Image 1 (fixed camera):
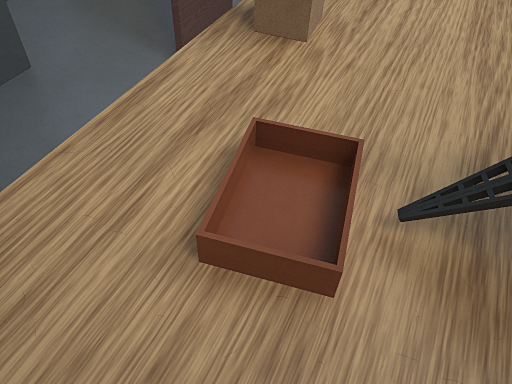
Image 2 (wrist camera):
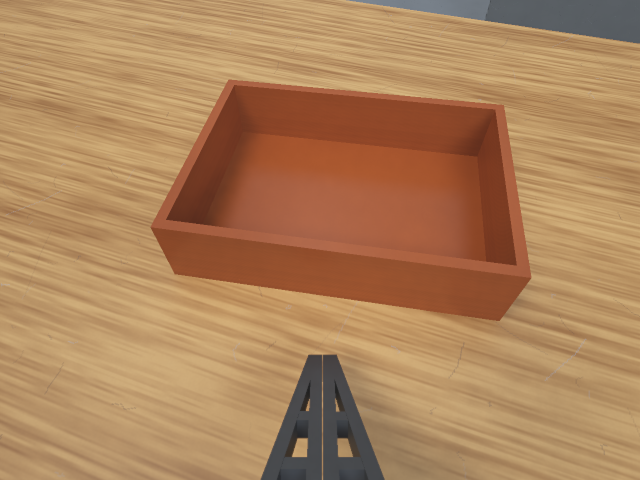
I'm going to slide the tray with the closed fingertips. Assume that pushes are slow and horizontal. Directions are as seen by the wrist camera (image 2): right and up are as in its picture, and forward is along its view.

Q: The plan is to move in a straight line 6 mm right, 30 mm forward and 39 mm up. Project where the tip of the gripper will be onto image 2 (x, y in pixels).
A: (338, 233)

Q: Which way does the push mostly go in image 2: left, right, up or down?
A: up

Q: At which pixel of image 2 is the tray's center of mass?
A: (346, 193)

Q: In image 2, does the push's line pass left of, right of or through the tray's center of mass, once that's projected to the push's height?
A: Through it

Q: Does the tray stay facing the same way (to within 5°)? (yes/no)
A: yes

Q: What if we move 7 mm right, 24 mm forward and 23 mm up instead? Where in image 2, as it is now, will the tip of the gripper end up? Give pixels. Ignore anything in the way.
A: (340, 277)
